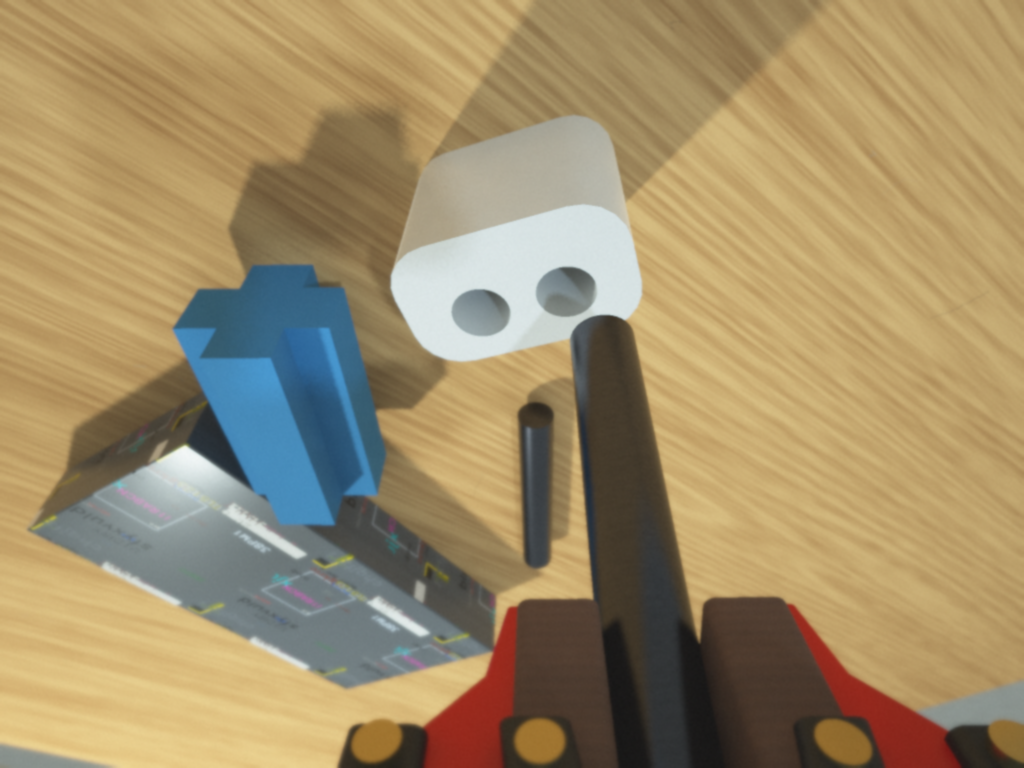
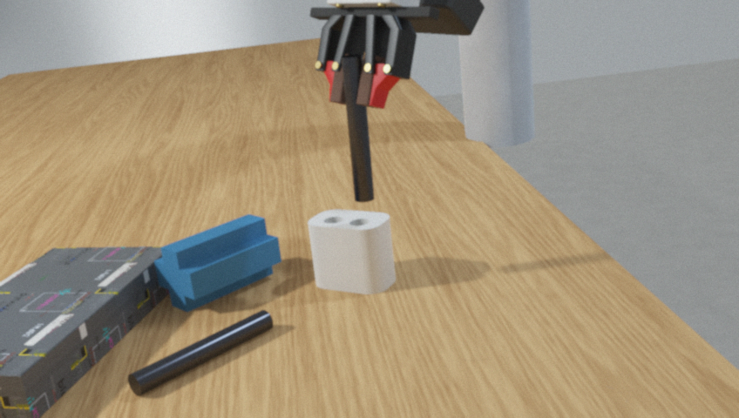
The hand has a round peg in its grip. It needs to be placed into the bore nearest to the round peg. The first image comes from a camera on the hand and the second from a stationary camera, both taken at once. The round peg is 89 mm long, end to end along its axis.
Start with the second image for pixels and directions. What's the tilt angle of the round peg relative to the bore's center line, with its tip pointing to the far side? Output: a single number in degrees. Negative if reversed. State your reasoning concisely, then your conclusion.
If it were straight, the round peg would be seen about 72° from end-on
It's seen about 72° from end-on
Its back end leans 72 - 72 = 0°
So: 0

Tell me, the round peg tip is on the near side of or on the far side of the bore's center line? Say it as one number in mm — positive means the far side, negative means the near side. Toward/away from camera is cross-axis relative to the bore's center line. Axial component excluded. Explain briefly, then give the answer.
The second image: tip at (364, 199), bore at (359, 222)
The first image: tip at (602, 340), bore at (566, 292)
Let g be the gap along the axis, d the offset away from the second image's camera, and s the offset to the right in the second image
s ≈ 4.6 mm
In the second image it looks 14.0 mm out along the axis: 0.94 g + 0.33 d = 14.0
In the first image it looks 9.7 mm out along the axis: 0.58 g - 0.6 d - 0.55 s = 9.7
Solving: g = 16.5 mm, d = -4.5 mm
So: -4.5

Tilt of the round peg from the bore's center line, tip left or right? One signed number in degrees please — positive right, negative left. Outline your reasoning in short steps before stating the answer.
Tip at (364, 199)
50 mm back along its center line: (357, 121)
If it were straight, that would be at (356, 121)
The difference has a component of 1.5 px right
At about 1.65 px/mm, that's 1.5 / 1.65 = 0.9 mm
Its back end leans asin(0.9 / 50) = 1° that way, so its tip points left
So: -1
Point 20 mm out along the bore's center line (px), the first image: (569, 354)
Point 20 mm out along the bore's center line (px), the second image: (356, 192)
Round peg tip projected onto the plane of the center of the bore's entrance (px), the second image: (367, 223)
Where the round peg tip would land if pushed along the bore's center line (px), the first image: (596, 290)
